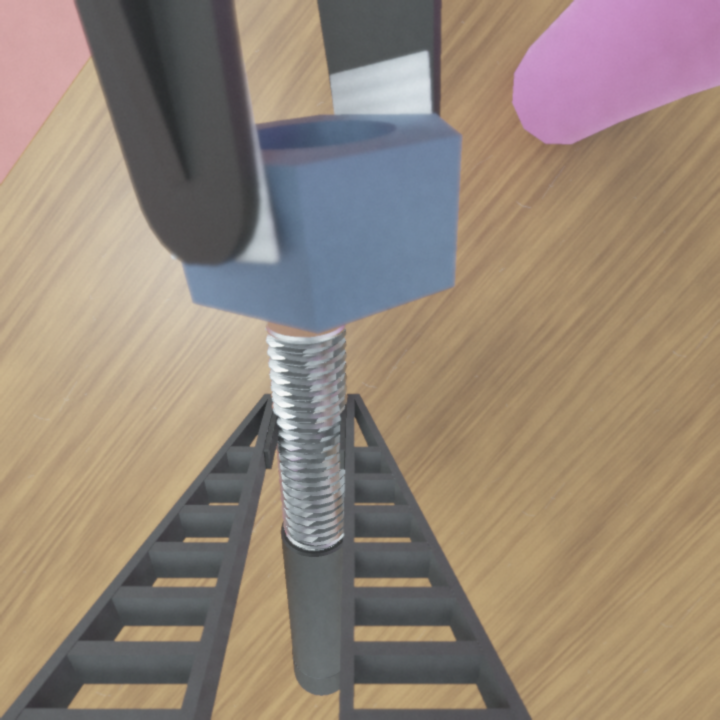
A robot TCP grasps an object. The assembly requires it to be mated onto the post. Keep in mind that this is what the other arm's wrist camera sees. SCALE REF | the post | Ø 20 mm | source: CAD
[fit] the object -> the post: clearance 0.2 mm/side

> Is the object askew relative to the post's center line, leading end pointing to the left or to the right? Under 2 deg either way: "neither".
right

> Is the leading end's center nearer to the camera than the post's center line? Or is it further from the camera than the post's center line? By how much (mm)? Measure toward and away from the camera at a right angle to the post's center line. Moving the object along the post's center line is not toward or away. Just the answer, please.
nearer, 42 mm

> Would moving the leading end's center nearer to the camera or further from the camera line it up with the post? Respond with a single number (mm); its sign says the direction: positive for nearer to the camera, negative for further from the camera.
-42

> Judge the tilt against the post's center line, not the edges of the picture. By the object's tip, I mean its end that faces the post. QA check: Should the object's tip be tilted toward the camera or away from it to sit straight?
The tip should be tilted 5° toward the camera.

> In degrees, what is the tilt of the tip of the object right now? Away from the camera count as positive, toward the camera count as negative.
+5°
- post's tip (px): x=305, y=321
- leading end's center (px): x=326, y=267
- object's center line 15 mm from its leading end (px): x=313, y=151
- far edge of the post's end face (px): x=305, y=307
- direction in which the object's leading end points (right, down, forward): [0.07, 0.83, 0.55]
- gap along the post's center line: 26 mm
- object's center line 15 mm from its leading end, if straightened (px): x=322, y=149
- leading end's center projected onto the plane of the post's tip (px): x=330, y=421
